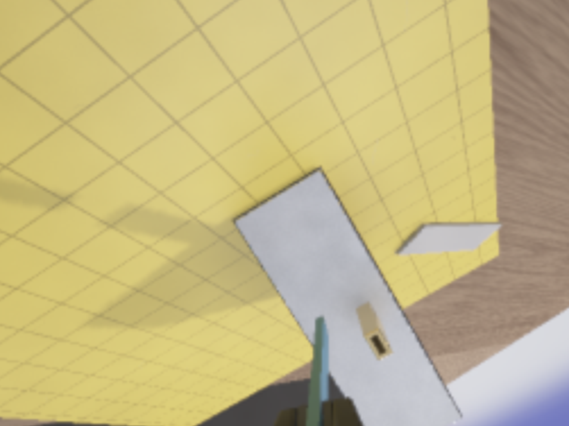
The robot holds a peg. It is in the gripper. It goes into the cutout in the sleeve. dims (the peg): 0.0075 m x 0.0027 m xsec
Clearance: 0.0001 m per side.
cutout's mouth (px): (378, 344)
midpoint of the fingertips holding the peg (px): (316, 409)
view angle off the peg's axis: 20°
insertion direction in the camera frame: [0.00, -0.30, 0.96]
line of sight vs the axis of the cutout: 22°
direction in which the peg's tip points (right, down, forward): [0.03, -0.30, 0.95]
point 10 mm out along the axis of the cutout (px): (382, 355)
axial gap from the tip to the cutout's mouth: 10.1 mm
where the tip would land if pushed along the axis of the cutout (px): (321, 317)
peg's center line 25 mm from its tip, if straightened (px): (324, 355)
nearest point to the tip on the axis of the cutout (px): (382, 355)
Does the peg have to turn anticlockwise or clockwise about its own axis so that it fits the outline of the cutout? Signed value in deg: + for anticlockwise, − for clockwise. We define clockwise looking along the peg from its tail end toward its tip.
18
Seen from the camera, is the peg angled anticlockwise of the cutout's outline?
No
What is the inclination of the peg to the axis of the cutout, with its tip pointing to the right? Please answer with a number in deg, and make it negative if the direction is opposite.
2
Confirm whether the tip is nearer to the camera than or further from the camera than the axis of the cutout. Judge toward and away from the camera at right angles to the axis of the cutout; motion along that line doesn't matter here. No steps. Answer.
nearer
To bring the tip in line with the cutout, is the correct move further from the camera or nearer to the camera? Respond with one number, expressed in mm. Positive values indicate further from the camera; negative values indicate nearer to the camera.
14.3
